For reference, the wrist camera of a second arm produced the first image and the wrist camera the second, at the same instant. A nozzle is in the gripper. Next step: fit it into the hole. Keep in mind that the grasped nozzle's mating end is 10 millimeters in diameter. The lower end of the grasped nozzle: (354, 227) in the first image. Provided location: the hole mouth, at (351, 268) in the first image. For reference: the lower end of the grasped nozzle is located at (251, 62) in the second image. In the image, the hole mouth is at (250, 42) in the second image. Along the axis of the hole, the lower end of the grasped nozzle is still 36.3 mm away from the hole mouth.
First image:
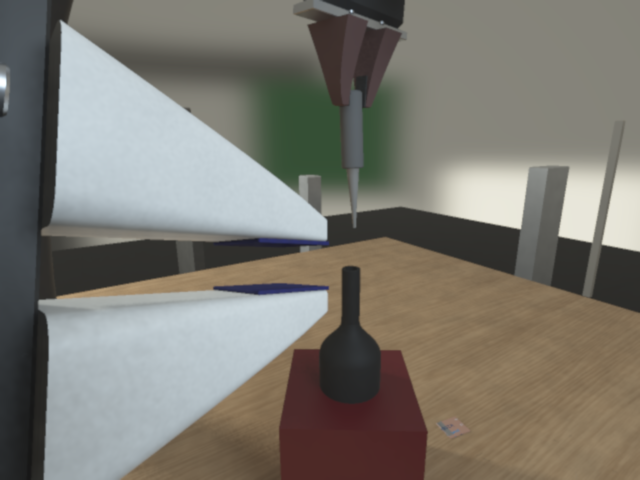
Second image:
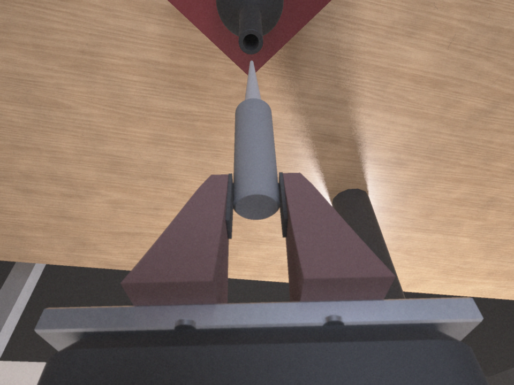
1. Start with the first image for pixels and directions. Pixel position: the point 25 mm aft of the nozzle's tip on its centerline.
(353, 197)
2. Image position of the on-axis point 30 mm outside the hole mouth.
(351, 234)
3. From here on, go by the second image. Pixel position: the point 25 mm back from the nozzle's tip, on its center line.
(252, 86)
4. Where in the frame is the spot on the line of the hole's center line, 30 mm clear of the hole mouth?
(251, 62)
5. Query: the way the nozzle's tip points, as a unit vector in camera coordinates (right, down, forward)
[-0.03, -0.76, 0.64]
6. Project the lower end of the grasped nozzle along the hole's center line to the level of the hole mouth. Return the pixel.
(251, 37)
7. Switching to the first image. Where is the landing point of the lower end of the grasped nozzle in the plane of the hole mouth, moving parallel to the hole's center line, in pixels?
(353, 269)
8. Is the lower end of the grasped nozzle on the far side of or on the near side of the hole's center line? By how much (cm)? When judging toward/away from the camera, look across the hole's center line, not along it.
Near side, 0.2 cm
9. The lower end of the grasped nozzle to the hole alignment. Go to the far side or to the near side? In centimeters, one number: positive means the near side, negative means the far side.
-0.2
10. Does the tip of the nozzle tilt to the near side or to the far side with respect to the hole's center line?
Near side
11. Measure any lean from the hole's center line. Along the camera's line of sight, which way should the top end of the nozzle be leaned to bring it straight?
Toward the camera
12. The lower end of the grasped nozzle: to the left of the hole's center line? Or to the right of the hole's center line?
Right
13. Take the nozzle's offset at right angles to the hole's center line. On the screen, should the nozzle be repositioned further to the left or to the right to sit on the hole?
It should be repositioned further to the left.
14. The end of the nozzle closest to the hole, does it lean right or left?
It leans right.
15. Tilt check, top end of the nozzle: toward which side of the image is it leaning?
Left
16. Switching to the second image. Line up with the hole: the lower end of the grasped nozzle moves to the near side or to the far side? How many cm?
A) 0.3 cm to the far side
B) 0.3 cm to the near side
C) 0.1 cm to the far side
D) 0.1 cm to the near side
A
